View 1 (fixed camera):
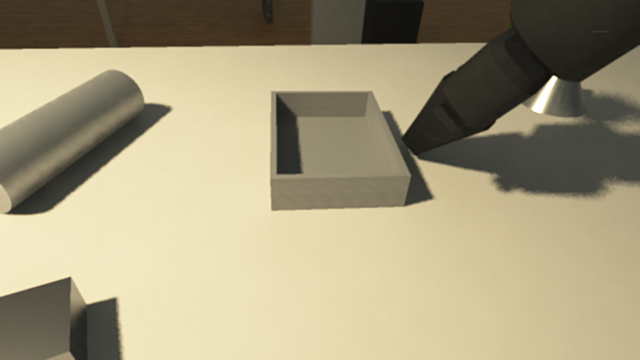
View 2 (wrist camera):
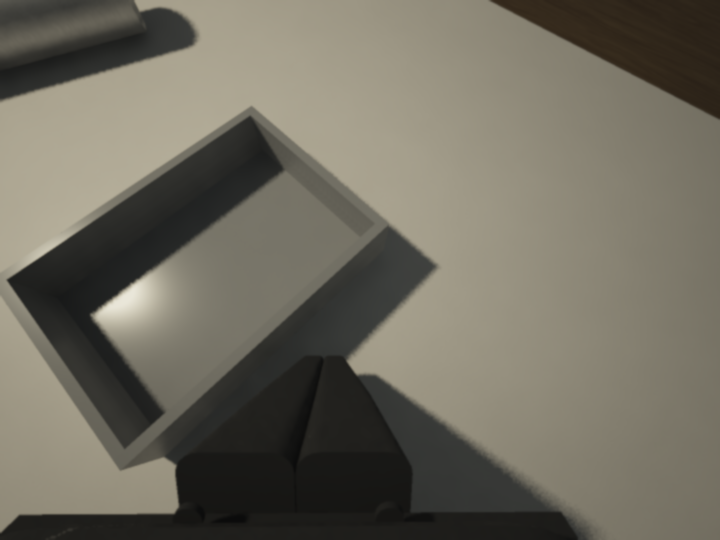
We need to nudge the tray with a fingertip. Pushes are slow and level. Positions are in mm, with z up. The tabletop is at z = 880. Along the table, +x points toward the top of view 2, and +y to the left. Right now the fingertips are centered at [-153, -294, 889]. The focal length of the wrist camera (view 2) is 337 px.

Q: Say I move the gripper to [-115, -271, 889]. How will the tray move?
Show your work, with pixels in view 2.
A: The push goes from [324, 375] to [272, 280].
In view 2, it goes mostly up.
The center of mass is at [216, 267].
The push's line passes right of the center of mass.
Pushing up, right of the center of mass, turns it counterclockwise.
Answer: It slides, and turns counterclockwise by about 15° (seen from above).

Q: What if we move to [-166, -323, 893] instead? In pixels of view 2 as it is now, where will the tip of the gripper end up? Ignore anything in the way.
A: [403, 414]

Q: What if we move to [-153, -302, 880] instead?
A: [346, 377]

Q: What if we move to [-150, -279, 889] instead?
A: [285, 367]

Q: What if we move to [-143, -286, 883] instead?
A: [306, 350]
